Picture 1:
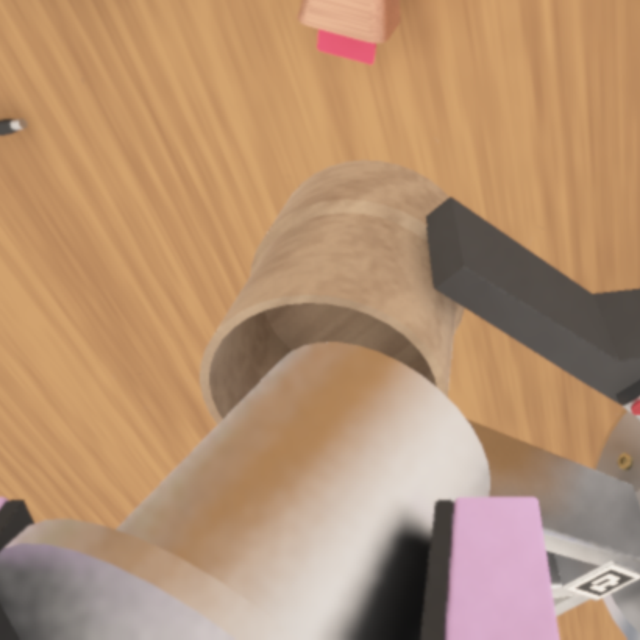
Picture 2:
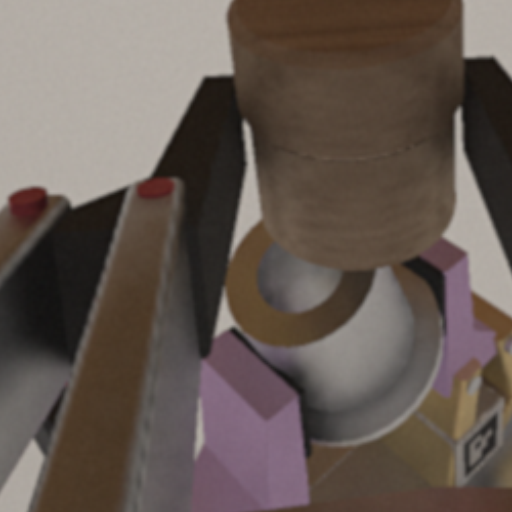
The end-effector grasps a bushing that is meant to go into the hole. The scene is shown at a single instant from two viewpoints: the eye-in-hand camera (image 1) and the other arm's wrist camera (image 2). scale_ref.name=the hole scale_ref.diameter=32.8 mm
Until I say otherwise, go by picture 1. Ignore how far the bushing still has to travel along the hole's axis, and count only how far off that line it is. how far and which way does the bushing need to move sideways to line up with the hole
7.8 mm left
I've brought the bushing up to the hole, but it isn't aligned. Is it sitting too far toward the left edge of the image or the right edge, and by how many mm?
The right edge, 7.8 mm
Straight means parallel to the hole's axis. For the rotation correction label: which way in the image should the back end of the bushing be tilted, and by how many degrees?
Right, 19°
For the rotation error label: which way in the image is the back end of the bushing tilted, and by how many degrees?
Left, 19°
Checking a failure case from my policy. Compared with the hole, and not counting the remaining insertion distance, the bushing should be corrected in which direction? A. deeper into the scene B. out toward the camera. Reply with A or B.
A
